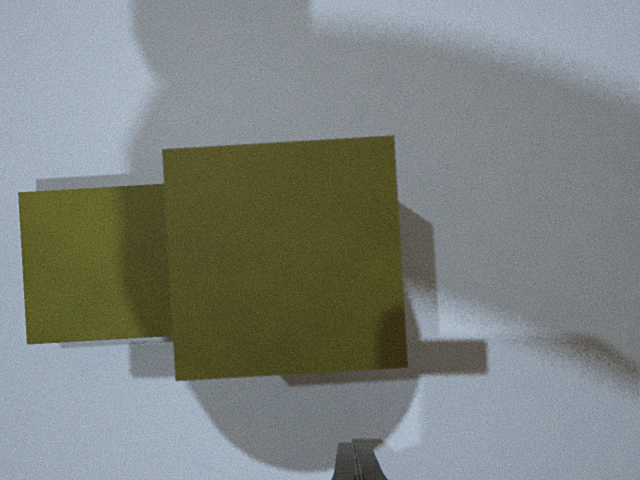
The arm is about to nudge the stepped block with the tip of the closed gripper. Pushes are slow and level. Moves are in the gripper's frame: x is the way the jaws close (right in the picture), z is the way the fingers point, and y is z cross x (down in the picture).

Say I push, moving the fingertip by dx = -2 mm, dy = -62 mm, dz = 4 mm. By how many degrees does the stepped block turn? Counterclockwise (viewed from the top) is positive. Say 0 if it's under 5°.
19
